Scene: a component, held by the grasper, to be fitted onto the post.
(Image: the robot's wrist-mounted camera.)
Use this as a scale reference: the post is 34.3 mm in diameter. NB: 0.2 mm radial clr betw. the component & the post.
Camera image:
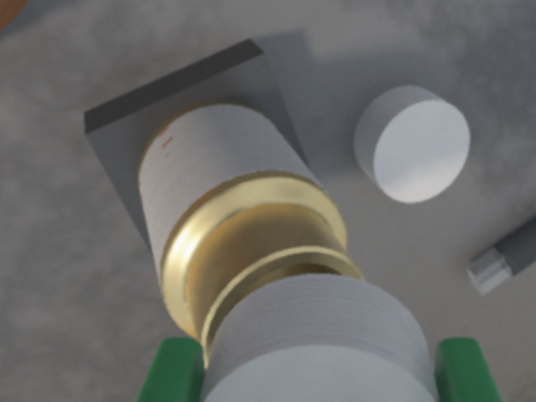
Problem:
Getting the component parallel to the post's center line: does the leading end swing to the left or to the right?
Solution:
Left
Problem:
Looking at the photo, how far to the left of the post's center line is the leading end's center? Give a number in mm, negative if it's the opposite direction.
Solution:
-1.6
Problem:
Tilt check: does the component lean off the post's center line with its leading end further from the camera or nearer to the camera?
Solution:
Further
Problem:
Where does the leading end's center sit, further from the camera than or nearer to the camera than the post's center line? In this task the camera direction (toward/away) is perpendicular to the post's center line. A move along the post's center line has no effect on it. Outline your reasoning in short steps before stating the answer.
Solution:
Leading end at (319,365), post at (290,327)
Gap along the axis ≈ 11.9 mm
Pushed straight on, it lands at (296,320)
Its miss has a component of 3.0 px nearer to the camera
Scale that way ≈ 3.93 px/mm
Offset = 3.0 / 3.93 = 0.8 mm
Answer: Nearer
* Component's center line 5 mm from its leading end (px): (319,389)
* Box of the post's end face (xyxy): [205, 252, 366, 399]
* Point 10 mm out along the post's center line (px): (308,366)
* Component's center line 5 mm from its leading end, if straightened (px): (330,388)
